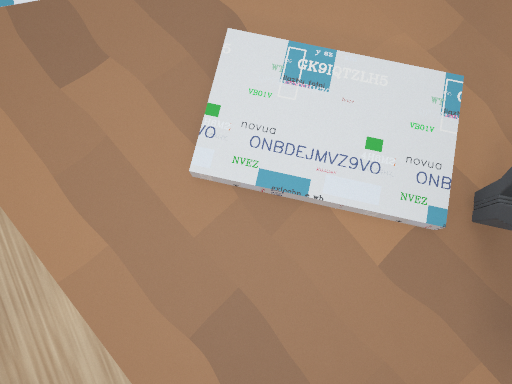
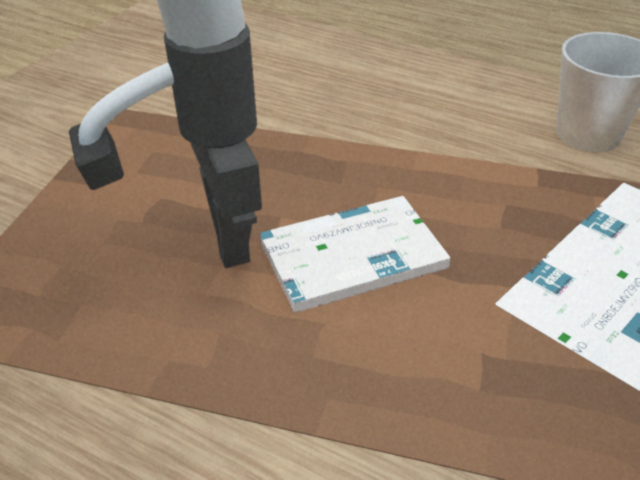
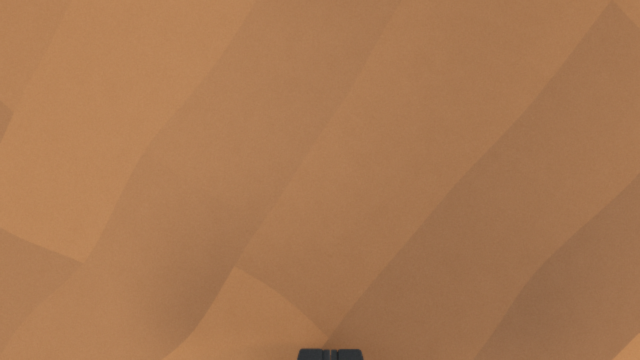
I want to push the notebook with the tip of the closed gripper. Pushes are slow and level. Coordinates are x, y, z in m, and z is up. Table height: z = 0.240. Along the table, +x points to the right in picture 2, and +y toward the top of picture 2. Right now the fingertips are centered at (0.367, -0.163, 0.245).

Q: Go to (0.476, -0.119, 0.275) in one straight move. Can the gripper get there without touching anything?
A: No.
